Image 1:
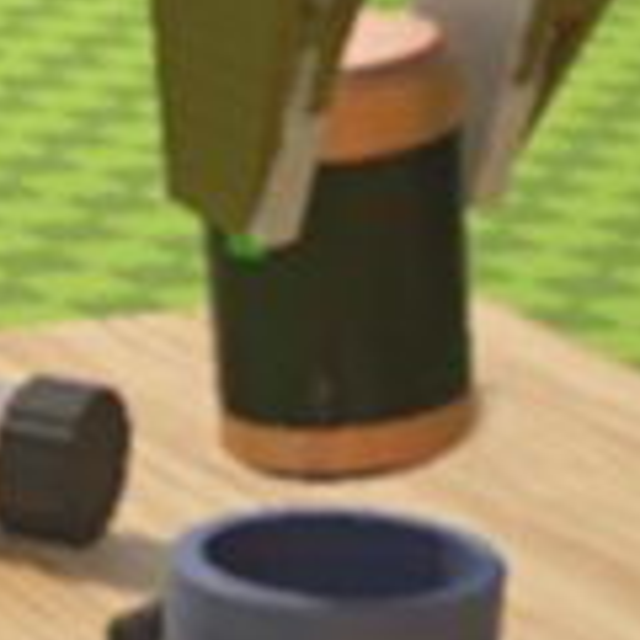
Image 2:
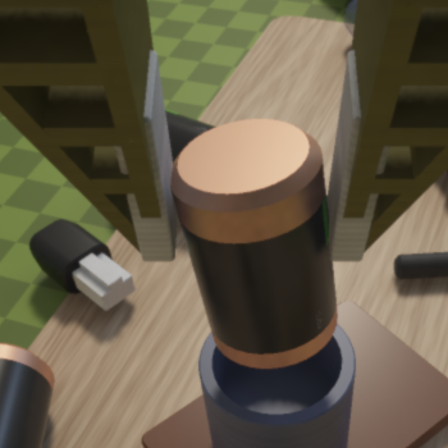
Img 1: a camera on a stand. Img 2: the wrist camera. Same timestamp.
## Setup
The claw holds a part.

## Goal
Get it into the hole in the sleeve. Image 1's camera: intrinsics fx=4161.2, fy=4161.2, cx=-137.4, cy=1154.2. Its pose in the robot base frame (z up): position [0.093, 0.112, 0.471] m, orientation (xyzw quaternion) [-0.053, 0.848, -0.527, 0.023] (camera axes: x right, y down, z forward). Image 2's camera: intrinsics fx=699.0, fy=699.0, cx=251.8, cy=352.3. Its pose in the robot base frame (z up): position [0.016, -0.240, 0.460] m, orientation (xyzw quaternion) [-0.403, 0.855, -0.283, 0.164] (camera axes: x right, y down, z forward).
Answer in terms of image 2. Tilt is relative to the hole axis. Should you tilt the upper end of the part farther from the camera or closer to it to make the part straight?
closer
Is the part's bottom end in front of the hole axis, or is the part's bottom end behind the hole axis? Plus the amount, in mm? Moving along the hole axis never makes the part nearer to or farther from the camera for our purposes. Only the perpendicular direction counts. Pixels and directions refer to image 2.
0 mm
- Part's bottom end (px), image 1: [348, 448]
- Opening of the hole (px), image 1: [338, 554]
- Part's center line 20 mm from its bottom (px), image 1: [335, 252]
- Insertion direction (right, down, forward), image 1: [-0.02, 0.90, 0.44]
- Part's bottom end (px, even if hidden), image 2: [275, 327]
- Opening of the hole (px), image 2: [276, 359]
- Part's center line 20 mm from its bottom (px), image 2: [261, 251]
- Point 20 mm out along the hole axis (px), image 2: [274, 297]
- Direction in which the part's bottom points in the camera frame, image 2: [0.16, 0.67, 0.72]
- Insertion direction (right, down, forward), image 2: [0.05, 0.62, 0.79]
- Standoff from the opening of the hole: 11 mm
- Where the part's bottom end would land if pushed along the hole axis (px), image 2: [276, 360]
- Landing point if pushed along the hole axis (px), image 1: [340, 555]
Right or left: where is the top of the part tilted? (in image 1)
left
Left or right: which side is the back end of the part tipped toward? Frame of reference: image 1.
Left
